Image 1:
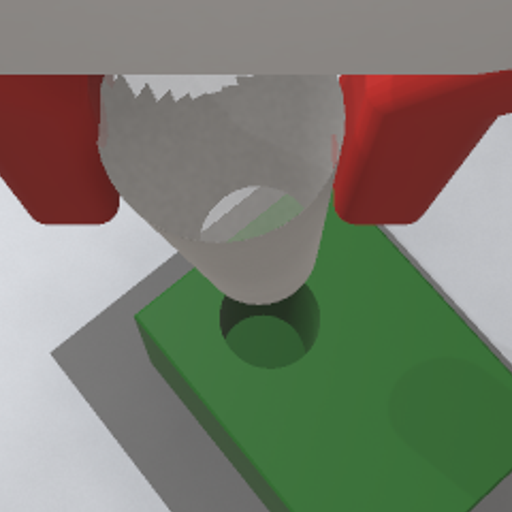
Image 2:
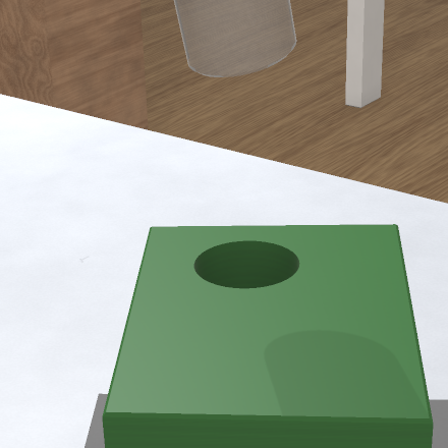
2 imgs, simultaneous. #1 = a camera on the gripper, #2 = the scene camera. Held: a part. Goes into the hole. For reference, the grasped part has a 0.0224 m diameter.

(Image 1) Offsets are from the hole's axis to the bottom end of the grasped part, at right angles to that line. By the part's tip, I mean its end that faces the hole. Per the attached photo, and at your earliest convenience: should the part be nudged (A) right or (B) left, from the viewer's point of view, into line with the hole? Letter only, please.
A
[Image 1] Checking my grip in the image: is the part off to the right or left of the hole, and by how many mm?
Left, 3.8 mm
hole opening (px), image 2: [246, 263]
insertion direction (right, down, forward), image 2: [0.09, 0.88, 0.47]
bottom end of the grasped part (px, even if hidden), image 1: [258, 245]
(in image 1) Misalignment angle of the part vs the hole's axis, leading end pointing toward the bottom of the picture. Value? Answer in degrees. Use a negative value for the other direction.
-10
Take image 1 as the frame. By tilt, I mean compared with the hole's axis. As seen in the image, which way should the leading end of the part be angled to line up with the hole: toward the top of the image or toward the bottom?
bottom
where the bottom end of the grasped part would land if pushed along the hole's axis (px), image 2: [246, 252]
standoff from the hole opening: 45.0 mm
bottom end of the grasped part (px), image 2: [242, 55]
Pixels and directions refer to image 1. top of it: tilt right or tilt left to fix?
right
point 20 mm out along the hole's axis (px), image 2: [244, 179]
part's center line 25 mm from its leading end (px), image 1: [253, 230]
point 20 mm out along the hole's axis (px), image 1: [273, 297]
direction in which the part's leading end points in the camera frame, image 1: [0.05, 0.20, 0.98]
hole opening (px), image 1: [269, 317]
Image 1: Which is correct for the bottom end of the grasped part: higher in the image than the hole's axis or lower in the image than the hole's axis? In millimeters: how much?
higher, 4.2 mm
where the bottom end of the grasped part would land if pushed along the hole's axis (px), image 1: [253, 299]
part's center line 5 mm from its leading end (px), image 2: [238, 32]
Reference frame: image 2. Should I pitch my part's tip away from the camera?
No.
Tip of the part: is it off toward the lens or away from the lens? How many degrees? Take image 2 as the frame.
Away from the lens, 5°
